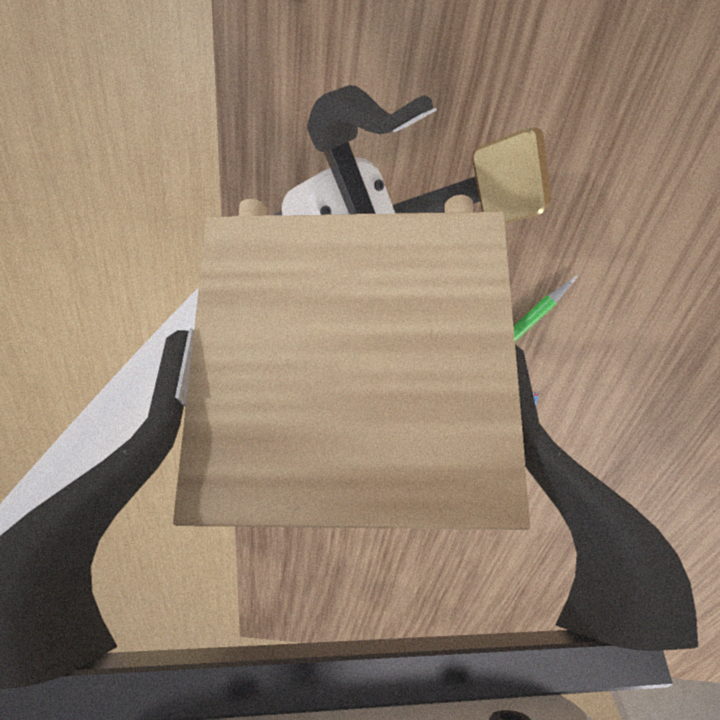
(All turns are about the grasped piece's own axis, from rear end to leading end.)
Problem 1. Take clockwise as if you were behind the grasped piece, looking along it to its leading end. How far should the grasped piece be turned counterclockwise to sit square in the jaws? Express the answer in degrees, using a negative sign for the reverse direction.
-9
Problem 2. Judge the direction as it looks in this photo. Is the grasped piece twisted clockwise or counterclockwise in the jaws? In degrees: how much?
Counterclockwise, 9°
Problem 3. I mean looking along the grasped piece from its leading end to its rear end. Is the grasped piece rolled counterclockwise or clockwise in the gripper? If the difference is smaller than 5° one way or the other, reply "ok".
Clockwise
